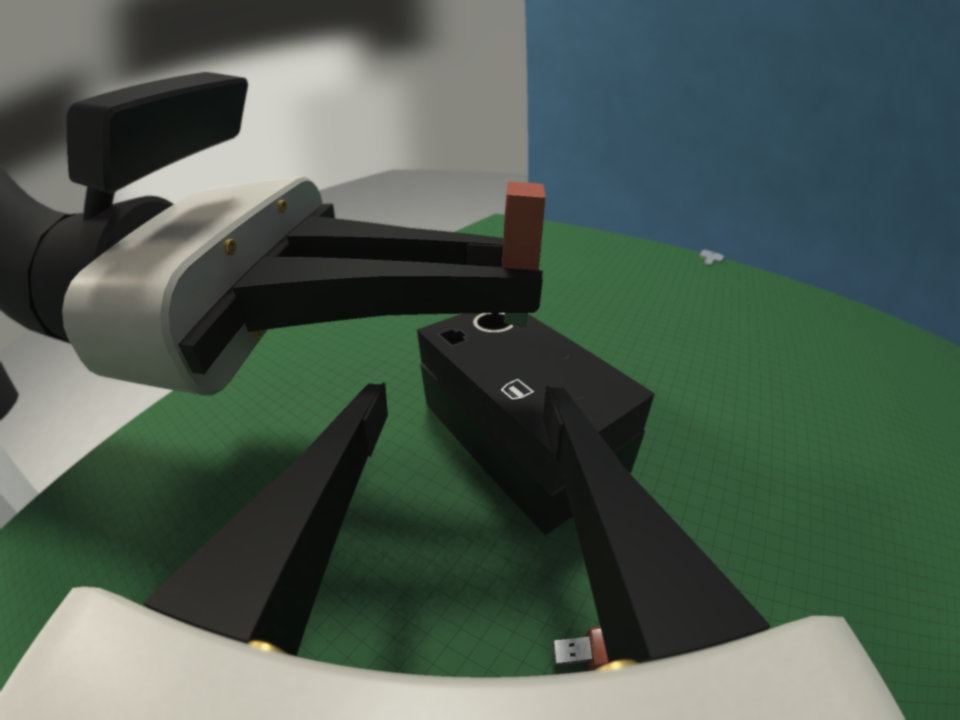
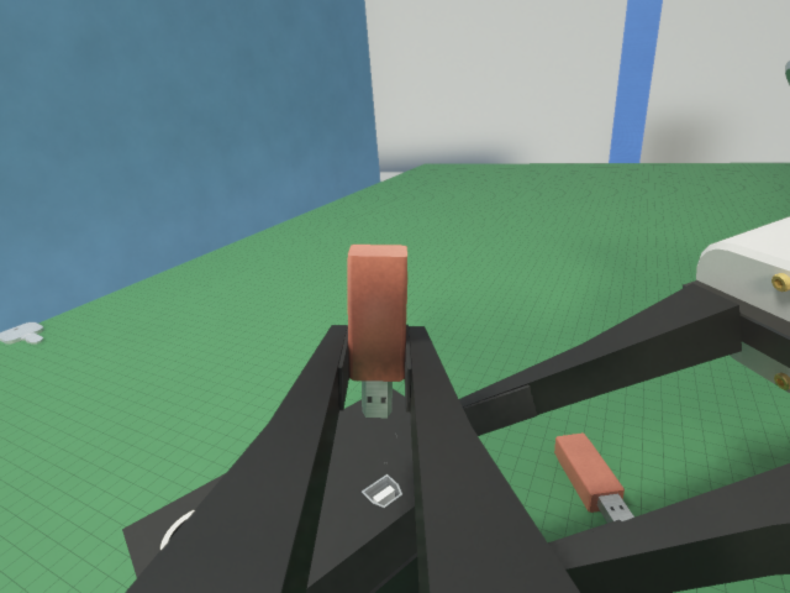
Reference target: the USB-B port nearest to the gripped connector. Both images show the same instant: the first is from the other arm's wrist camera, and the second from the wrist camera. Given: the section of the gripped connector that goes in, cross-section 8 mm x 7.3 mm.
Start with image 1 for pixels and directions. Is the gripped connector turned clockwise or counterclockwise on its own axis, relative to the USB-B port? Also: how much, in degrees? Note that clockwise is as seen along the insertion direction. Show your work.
Across its bottom, its midline runs from x=504, y=318 to x=526, y=320
Matched to the USB-B port, that would run from x=506, y=322 to x=523, y=316
So it's rolled about 39° clockwise
Answer: 39° clockwise
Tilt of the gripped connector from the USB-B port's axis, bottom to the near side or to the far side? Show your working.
Bottom at x=515, y=319
30 mm back along its center line: x=522, y=235
If it were straight, that would be at x=515, y=231
The difference has a component of 2.8 px to the near side
At about 0.99 px/mm, that's 2.8 / 0.99 = 2.8 mm
Its top leans asin(2.8 / 30) = 5° that way, so its bottom points to the far side
Answer: Far side
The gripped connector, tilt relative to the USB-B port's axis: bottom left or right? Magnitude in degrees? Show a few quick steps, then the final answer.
Bottom at x=515, y=319
30 mm back along its center line: x=522, y=235
If it were straight, that would be at x=515, y=231
The difference has a component of 6.5 px right
At about 3.4 px/mm, that's 6.5 / 3.4 = 1.9 mm
Its top leans asin(1.9 / 30) = 4° that way, so its bottom points left
Answer: 4° left
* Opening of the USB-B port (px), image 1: x=516, y=389
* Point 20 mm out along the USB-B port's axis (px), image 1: x=517, y=345
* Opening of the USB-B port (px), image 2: x=383, y=491
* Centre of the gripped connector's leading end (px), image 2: x=377, y=410
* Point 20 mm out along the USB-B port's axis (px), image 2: x=377, y=439
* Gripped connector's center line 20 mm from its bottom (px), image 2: x=377, y=343
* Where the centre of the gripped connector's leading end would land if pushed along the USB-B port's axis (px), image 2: x=386, y=493
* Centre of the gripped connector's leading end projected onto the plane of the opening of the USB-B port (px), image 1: x=514, y=391
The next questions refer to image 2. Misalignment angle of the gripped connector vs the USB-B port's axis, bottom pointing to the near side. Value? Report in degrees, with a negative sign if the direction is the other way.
3
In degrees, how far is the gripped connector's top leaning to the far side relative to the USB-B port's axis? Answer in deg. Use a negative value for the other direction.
3
